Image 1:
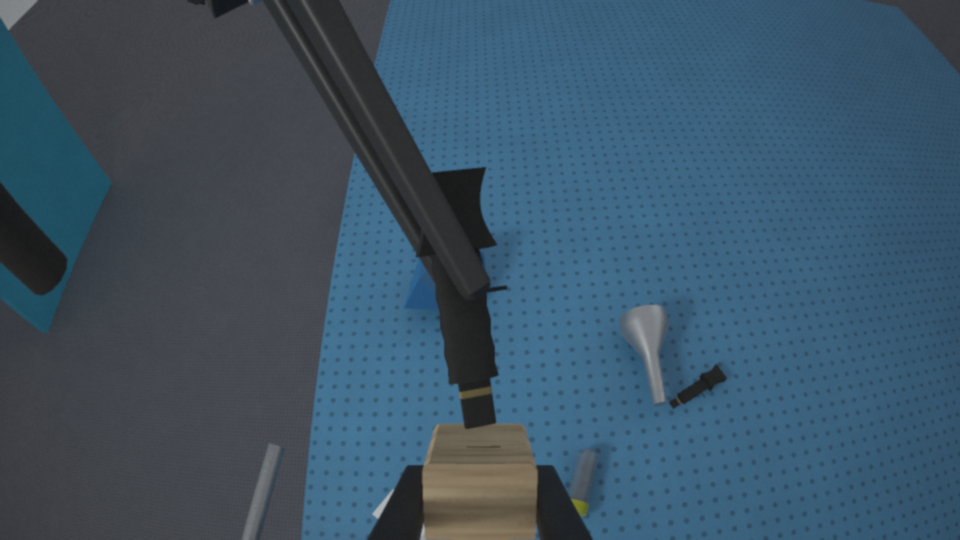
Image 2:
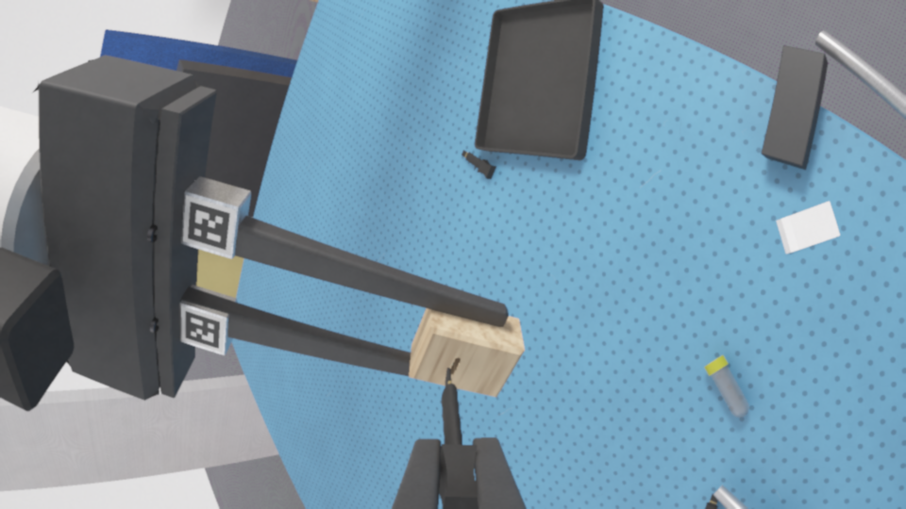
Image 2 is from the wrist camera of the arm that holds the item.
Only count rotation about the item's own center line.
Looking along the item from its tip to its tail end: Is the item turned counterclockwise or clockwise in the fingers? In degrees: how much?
8° counterclockwise
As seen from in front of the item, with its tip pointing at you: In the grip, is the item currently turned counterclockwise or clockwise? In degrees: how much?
8° counterclockwise
